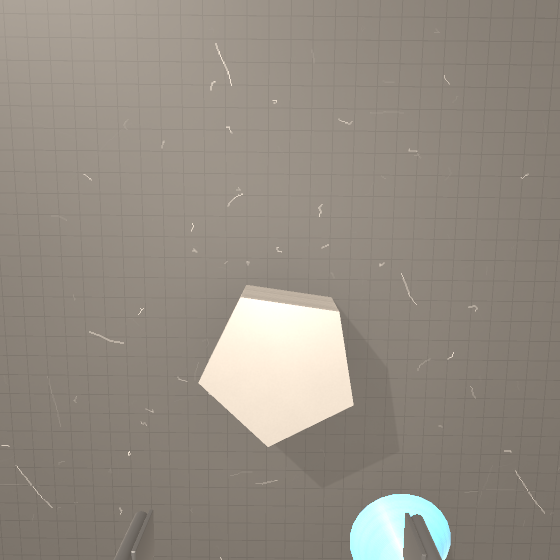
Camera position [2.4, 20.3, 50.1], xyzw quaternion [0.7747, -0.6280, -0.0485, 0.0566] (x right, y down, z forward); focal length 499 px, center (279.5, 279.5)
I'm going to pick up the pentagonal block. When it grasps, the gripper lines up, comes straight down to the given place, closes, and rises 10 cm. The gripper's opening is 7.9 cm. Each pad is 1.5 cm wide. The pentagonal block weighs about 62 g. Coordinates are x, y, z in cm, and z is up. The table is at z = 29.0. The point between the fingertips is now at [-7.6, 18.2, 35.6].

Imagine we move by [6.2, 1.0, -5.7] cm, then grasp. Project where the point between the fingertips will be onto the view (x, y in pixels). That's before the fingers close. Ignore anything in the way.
[286, 302]

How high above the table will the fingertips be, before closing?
1.0 cm

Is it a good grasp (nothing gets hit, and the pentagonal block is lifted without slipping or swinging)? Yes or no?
Yes
